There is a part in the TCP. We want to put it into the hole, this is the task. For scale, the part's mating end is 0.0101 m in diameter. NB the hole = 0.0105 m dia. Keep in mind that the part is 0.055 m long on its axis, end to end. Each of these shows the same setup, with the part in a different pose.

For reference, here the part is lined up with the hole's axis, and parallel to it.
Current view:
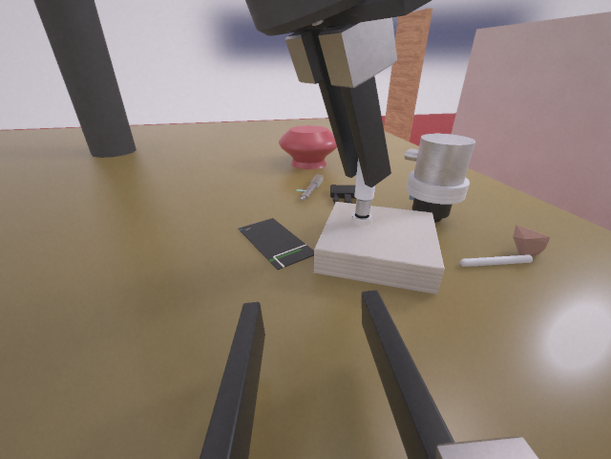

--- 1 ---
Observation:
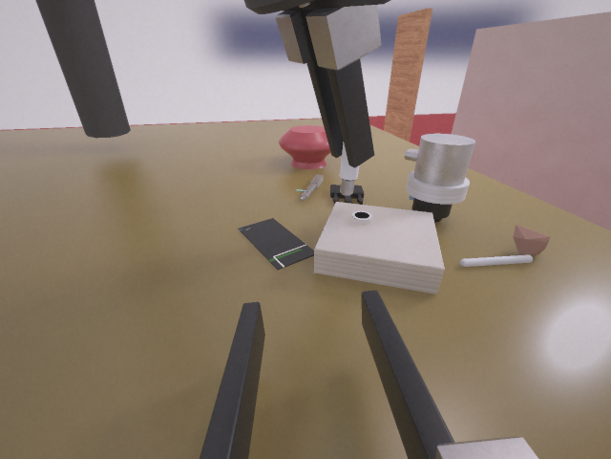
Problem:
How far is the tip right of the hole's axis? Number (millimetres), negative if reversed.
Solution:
-13.0
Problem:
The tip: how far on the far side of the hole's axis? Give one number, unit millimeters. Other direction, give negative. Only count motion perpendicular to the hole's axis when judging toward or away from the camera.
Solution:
+15.0
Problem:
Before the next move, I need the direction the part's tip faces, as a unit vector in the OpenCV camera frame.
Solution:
[-0.04, 0.83, 0.55]
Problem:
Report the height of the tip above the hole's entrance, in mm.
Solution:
9.6 mm

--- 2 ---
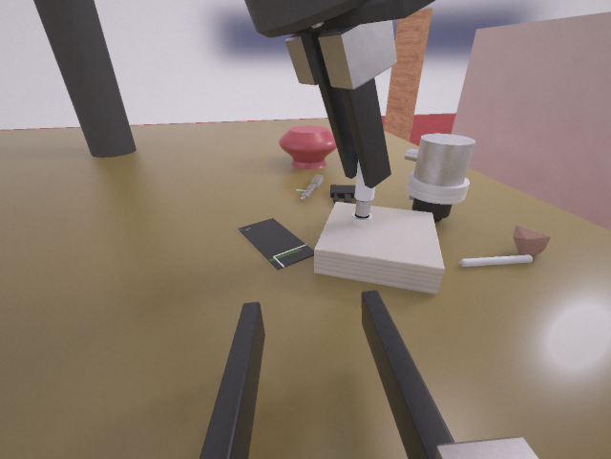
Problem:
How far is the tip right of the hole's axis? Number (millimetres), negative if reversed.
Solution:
+0.1
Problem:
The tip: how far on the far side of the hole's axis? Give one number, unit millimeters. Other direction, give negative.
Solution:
-0.2
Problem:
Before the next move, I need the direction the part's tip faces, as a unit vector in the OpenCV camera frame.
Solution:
[0.00, 0.87, 0.50]
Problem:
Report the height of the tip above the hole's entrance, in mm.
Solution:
0.2 mm

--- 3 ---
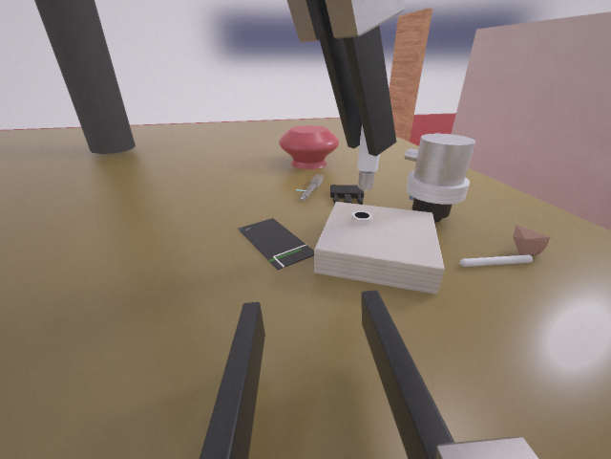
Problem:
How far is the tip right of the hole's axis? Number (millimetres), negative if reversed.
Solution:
0.0
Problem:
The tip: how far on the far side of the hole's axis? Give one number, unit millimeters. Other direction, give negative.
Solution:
+0.1
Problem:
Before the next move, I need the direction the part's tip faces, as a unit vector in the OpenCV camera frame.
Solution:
[-0.01, 0.87, 0.49]
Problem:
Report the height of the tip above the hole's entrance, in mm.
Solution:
20.6 mm

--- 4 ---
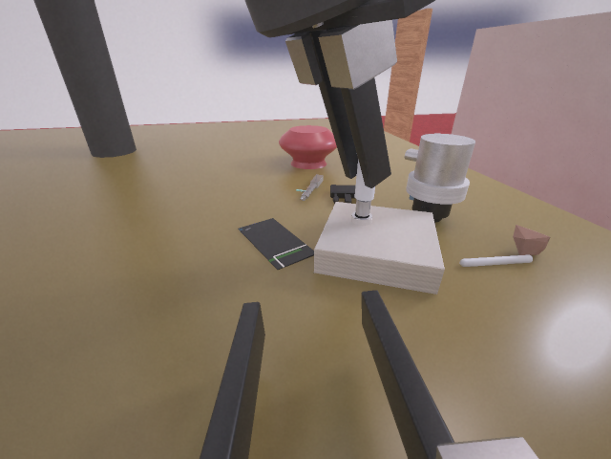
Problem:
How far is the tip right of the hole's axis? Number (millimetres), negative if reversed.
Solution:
+0.1
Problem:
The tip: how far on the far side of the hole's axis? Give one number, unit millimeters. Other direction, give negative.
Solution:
+0.1
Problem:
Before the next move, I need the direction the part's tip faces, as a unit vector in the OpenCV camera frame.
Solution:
[0.00, 0.87, 0.50]
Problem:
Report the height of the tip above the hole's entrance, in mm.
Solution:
0.2 mm

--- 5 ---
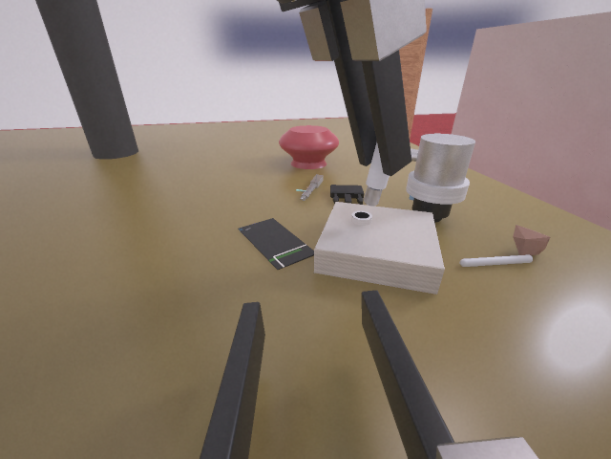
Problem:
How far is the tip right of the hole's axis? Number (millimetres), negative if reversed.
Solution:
+4.7
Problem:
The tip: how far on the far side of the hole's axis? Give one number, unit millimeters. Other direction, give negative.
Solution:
-4.7
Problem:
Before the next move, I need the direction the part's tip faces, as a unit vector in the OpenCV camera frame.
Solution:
[-0.13, 0.82, 0.55]
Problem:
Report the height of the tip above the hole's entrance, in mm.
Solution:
11.9 mm

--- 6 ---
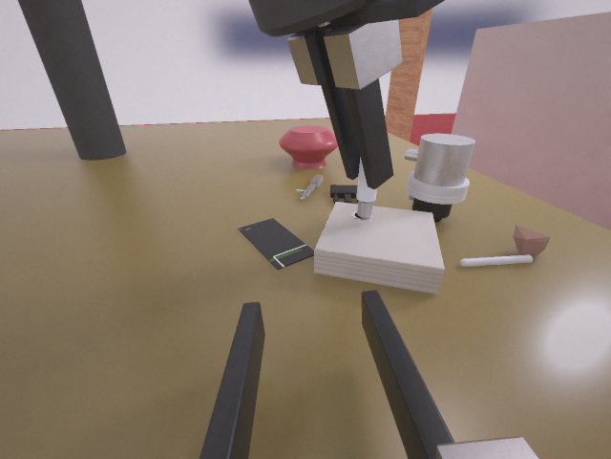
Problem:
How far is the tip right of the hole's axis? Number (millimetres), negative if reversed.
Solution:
+1.4
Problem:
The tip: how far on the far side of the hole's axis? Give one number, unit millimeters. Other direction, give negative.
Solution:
-1.4
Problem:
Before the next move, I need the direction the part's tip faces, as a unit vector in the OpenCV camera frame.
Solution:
[0.00, 0.87, 0.50]
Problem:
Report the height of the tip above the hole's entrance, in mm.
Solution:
0.2 mm

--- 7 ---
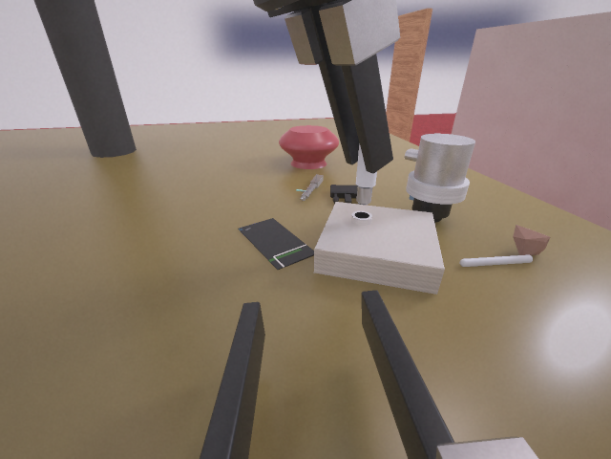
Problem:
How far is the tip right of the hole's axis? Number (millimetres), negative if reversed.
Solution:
0.0
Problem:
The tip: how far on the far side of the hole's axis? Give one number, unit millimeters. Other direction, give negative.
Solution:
0.0
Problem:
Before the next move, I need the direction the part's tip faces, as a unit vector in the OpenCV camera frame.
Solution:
[0.00, 0.87, 0.50]
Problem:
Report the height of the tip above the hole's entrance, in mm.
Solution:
9.8 mm
